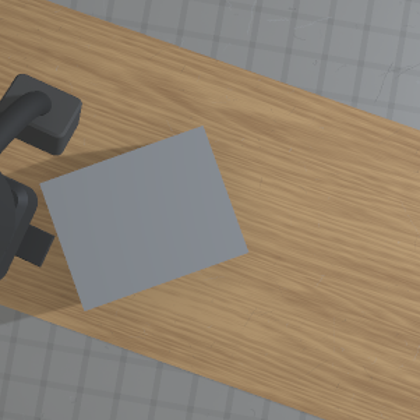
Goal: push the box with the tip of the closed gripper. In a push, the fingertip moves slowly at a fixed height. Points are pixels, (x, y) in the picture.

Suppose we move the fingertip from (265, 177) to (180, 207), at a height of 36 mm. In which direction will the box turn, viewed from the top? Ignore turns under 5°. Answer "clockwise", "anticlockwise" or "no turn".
no turn
